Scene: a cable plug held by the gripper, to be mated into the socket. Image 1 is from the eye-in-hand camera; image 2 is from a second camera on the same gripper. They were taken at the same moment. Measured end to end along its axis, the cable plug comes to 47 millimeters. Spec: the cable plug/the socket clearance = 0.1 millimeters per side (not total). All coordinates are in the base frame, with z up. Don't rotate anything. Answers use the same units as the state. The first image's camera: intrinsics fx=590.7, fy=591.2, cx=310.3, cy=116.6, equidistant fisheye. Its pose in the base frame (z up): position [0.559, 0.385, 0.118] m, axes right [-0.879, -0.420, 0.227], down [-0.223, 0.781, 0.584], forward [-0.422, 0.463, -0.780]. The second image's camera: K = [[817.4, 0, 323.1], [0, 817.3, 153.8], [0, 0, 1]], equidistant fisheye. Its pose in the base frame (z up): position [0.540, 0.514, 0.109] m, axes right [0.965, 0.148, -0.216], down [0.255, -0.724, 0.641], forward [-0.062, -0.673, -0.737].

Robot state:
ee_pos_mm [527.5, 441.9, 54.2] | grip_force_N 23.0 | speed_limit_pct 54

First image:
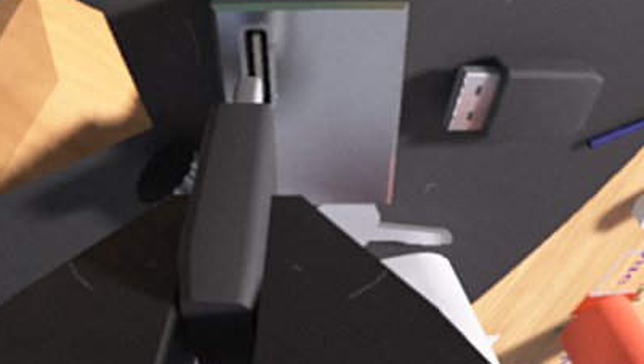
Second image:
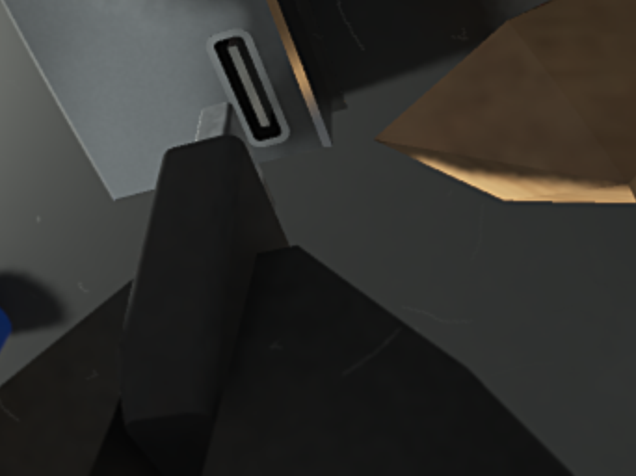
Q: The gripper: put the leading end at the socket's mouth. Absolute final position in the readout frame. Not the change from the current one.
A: [524.0, 440.1, 37.7]
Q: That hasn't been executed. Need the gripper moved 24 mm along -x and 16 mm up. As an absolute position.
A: [503.5, 441.9, 70.2]
